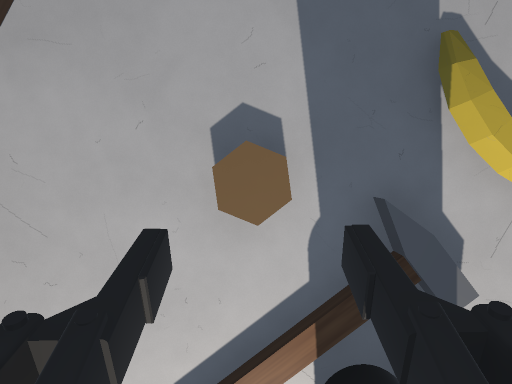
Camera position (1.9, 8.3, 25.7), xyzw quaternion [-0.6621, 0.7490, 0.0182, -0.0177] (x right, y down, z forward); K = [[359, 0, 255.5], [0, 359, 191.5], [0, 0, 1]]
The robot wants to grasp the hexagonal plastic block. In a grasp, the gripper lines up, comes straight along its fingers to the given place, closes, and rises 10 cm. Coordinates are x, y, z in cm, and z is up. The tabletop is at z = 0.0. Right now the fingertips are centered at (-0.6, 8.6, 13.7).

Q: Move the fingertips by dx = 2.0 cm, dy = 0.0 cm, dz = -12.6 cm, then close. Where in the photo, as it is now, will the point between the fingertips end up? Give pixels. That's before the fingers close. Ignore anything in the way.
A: (252, 181)

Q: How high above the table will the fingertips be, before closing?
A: 1.1 cm

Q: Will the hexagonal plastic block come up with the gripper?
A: Yes.
